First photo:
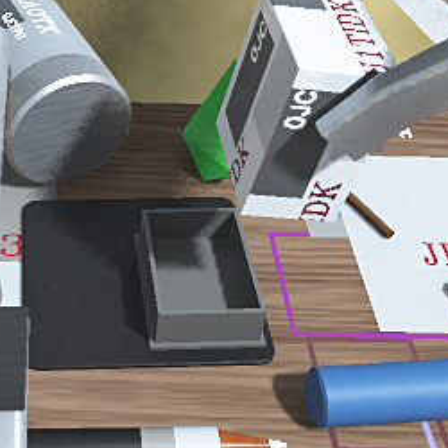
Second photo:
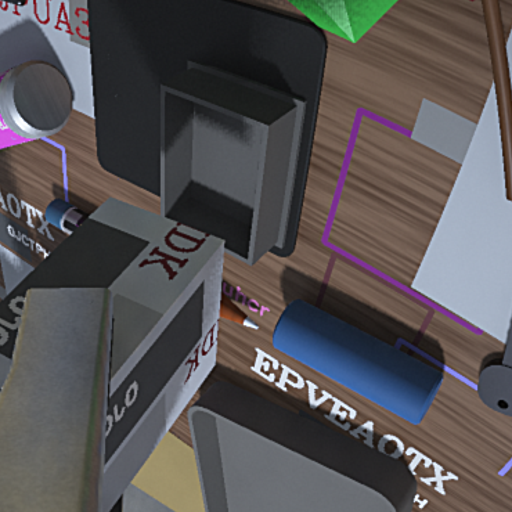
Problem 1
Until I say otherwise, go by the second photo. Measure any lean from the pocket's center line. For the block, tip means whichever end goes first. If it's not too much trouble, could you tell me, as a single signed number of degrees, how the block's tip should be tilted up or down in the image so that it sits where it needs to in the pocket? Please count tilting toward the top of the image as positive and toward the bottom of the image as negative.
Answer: -7°
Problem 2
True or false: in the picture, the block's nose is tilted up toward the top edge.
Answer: True
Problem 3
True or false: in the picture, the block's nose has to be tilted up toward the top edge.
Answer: False
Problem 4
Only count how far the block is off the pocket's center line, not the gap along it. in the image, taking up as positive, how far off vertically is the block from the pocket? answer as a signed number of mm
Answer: -17 mm
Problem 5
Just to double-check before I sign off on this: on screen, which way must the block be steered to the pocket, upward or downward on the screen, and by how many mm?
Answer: Upward, 17 mm
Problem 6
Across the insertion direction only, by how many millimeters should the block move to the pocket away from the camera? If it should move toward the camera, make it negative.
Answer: +11 mm
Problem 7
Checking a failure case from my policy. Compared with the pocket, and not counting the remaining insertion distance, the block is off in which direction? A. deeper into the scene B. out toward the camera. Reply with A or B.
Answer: B
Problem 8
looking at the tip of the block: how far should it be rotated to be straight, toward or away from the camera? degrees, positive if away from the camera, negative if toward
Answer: -3°
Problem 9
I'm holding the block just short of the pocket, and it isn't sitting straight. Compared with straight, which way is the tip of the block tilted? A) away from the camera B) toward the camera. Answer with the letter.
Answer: A
